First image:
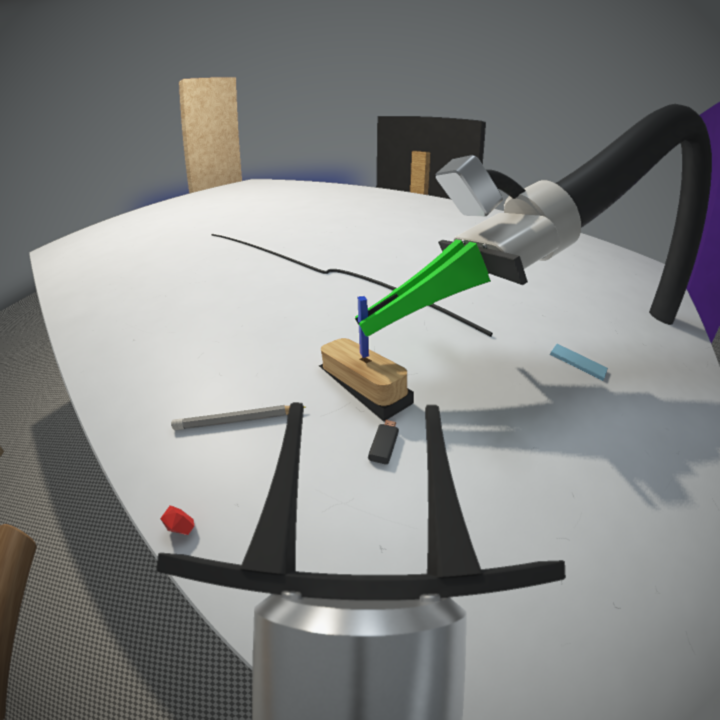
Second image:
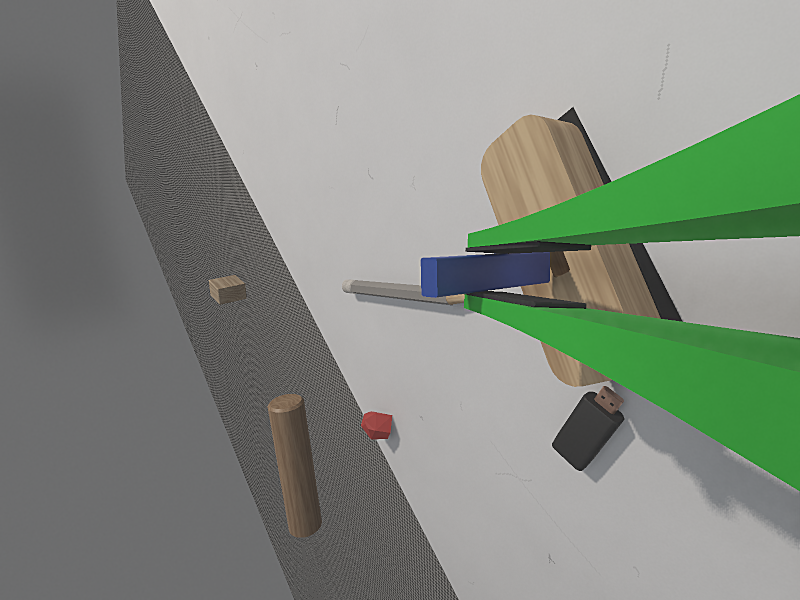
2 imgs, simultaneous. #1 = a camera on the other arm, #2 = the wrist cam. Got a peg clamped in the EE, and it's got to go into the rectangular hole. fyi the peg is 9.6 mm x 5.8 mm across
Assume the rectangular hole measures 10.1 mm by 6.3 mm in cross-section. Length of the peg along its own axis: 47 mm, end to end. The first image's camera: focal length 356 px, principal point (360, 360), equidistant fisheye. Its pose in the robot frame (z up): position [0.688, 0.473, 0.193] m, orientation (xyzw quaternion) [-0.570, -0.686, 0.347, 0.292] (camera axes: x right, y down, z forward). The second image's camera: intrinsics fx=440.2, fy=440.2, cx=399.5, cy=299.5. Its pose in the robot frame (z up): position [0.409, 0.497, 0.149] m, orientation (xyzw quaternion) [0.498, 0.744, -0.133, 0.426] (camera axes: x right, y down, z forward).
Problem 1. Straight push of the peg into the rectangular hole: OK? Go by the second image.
No. Tilt the peg's back end 2.5° away from the viewer, pivoting on its tip. Roll it 24.6° anticlockwise, as seen from its back end. Shift the peg 1.8 mm toward the top of the picture and 1.1 mm toward the viewer. Then guide it straight in.
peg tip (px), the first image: (364, 354)
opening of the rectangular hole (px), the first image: (365, 359)
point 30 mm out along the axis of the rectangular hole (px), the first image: (362, 325)
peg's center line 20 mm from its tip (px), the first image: (363, 331)
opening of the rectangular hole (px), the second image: (556, 259)
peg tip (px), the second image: (541, 267)
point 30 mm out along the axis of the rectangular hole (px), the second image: (490, 265)
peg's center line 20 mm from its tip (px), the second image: (499, 270)
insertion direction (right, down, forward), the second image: [0.81, -0.10, 0.58]
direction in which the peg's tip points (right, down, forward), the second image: [0.78, -0.10, 0.61]
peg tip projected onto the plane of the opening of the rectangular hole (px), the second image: (553, 265)
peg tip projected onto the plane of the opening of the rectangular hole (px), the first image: (364, 361)

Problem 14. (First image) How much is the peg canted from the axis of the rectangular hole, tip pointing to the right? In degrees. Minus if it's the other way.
-2.4

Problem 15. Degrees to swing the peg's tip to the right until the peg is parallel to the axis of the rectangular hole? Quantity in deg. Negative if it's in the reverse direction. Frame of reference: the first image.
2.4
